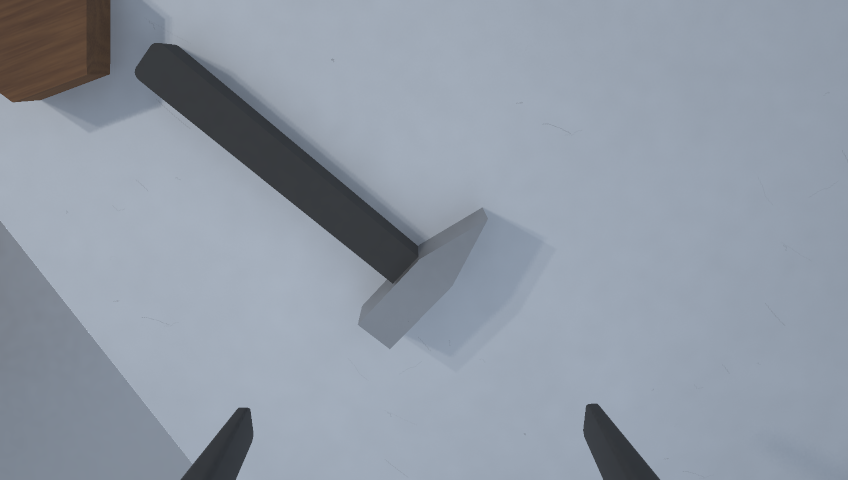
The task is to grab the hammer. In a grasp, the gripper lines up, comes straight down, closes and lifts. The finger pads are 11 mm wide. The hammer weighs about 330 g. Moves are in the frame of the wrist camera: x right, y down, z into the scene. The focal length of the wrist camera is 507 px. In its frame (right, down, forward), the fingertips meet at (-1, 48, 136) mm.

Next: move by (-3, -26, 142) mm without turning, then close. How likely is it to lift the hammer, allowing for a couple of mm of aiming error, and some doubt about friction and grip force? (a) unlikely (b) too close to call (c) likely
b

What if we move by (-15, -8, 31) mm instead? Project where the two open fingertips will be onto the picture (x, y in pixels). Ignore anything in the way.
(239, 363) and (509, 360)

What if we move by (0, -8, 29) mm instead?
(282, 365) and (556, 362)

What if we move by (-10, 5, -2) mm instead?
(213, 442) and (550, 438)

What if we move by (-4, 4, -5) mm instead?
(229, 445) and (575, 441)

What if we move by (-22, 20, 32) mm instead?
(218, 448) and (486, 445)

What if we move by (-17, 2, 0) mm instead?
(189, 430) and (522, 426)

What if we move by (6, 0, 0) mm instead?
(273, 421) and (605, 418)

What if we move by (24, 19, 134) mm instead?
(382, 367) and (549, 366)
